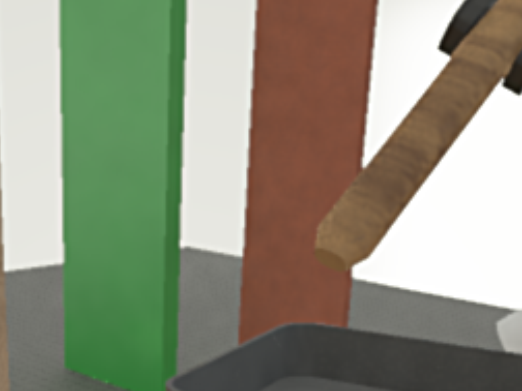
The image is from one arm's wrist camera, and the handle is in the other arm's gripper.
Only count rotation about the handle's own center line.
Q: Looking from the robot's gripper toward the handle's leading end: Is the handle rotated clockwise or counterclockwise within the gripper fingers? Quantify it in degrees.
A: 14 degrees clockwise

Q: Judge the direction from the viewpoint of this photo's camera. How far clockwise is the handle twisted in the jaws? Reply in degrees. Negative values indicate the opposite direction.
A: -14
